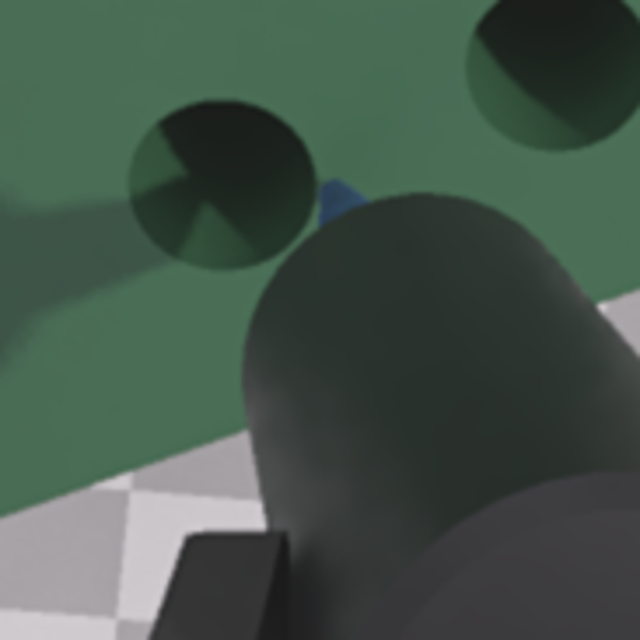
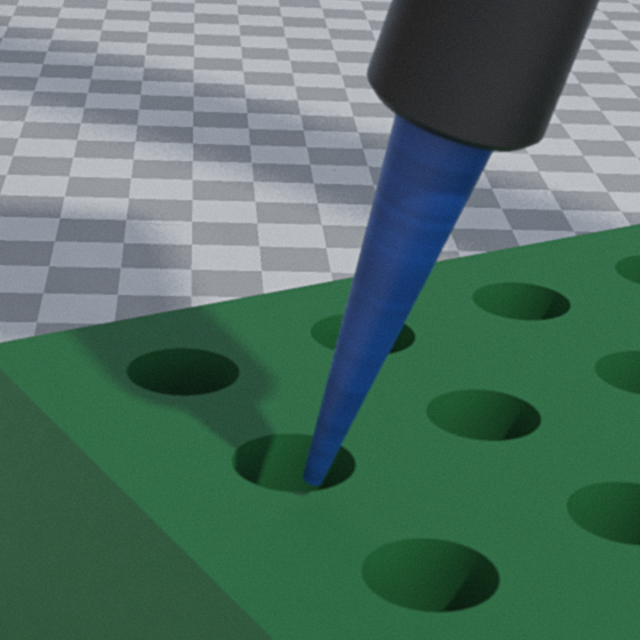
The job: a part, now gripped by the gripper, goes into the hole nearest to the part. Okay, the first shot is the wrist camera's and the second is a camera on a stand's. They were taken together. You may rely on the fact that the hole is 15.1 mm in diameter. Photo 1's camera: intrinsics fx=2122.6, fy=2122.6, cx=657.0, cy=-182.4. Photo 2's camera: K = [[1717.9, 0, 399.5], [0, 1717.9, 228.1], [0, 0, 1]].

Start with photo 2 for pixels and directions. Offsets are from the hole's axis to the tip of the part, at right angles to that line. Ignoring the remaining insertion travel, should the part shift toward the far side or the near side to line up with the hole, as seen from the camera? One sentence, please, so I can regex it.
It should shift toward the far side.
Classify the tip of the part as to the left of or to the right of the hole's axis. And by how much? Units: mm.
2.3 mm right
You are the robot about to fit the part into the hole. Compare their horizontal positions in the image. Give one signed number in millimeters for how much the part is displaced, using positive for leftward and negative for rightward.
-2.3 mm
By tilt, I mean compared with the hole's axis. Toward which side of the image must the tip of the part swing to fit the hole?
Right
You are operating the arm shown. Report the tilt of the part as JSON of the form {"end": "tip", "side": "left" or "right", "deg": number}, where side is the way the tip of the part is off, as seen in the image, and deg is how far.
{"end": "tip", "side": "left", "deg": 15}
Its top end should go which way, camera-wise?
Away from the camera.
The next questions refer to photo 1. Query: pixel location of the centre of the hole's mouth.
(223, 185)
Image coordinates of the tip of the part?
(334, 193)
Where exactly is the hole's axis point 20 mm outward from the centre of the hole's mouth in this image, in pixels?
(192, 304)
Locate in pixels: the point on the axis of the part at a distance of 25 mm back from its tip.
(369, 265)
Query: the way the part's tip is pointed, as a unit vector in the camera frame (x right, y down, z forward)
[-0.24, -0.03, 0.97]
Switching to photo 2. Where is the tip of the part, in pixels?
(312, 479)
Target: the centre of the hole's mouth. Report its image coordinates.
(293, 461)
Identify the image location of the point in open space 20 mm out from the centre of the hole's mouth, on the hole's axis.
(301, 309)
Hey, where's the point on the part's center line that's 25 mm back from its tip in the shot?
(380, 299)
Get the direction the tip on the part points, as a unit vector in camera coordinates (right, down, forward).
[-0.32, 0.85, 0.41]
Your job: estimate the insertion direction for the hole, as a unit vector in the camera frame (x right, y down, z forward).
[-0.07, 0.94, 0.34]
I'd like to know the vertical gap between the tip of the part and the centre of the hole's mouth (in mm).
2.5
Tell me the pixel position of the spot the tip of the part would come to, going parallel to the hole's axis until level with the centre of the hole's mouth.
(311, 498)
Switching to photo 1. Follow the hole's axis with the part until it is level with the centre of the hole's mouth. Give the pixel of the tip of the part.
(336, 180)
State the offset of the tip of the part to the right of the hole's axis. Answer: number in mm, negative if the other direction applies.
+8.8
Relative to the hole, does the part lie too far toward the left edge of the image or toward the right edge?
It lies too far toward the right edge.
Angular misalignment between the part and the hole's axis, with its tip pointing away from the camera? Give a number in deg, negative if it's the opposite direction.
+15
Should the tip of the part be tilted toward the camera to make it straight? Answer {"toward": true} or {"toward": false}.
{"toward": true}
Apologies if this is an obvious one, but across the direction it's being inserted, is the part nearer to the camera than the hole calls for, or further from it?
nearer
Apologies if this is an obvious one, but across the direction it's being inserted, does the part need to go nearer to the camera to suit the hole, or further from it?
further
